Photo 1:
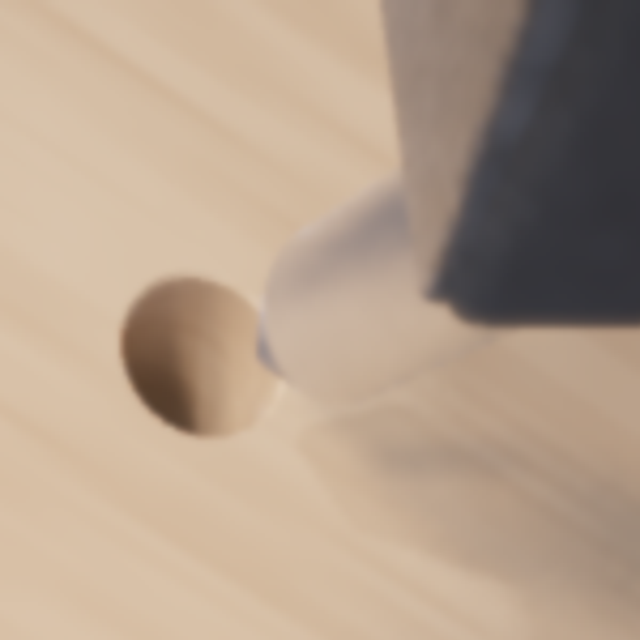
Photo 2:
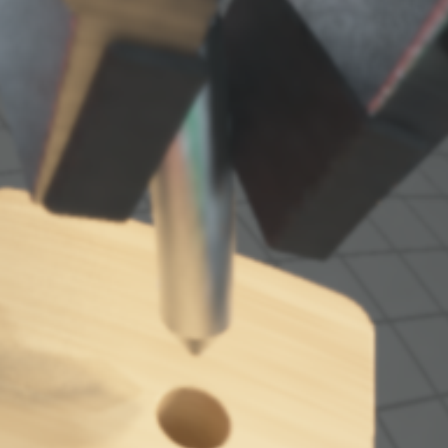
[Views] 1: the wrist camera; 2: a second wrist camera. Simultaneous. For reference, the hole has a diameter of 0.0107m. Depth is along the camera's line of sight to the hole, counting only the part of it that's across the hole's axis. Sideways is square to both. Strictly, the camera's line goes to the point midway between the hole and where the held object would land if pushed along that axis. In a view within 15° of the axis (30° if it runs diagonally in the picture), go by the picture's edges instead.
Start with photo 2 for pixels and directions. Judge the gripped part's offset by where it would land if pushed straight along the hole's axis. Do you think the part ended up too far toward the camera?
No
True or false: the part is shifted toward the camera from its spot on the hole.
False
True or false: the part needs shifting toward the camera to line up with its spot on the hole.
True
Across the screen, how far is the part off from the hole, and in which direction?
3.1 mm to the left
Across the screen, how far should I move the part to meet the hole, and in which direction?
3.1 mm to the right
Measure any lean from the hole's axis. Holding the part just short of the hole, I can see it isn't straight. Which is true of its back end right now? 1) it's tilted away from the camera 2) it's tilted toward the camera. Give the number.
1
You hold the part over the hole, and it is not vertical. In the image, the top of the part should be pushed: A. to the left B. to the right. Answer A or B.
B
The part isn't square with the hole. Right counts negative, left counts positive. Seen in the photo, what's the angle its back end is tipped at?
15°
